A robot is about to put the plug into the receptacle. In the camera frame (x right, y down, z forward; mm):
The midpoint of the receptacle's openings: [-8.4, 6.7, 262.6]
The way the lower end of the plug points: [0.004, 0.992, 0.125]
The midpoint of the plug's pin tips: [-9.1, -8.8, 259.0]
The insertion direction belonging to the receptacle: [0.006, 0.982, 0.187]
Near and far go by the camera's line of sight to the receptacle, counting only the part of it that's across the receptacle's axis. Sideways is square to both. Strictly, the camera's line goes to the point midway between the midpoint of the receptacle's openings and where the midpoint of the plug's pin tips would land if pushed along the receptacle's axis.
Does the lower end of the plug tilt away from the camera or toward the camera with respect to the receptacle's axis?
toward

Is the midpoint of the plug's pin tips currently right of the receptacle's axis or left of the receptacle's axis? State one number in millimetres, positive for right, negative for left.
-0.6

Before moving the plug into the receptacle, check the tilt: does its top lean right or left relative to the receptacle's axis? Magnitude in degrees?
0°

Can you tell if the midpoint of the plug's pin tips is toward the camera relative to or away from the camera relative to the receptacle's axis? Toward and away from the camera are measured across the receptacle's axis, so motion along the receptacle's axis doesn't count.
toward
